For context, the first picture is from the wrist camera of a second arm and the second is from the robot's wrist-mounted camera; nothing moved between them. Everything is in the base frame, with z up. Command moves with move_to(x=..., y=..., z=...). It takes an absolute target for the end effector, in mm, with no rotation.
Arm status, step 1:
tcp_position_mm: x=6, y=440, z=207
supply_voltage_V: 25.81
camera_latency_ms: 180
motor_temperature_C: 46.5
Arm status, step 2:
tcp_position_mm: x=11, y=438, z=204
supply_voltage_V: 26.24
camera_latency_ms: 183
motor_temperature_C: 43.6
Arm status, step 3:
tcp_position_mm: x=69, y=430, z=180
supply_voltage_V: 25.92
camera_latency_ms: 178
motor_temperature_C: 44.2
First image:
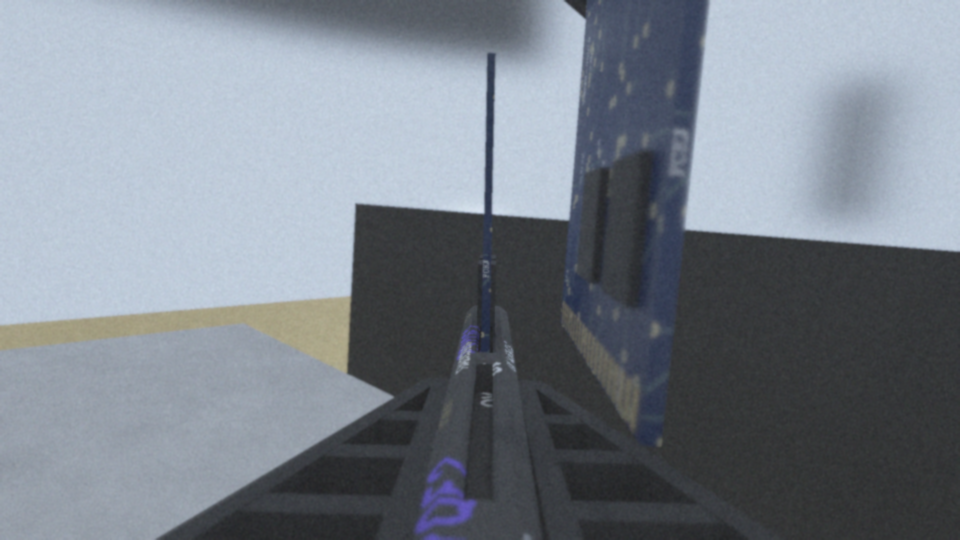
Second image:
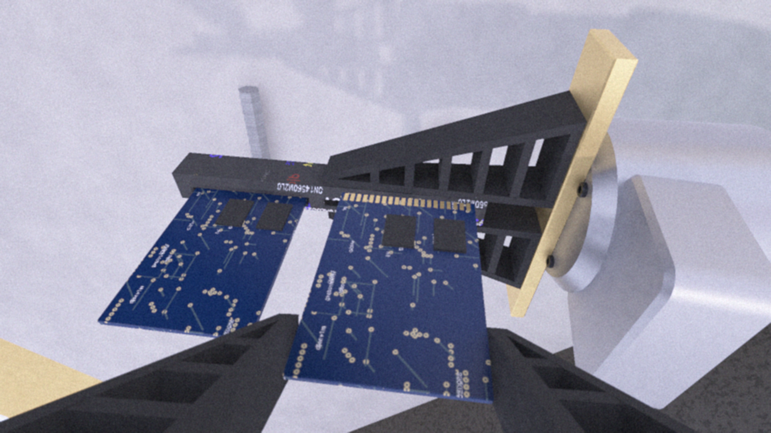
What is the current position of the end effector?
x=69, y=430, z=180

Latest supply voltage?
25.92 V

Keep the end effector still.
move_to(x=69, y=430, z=180)
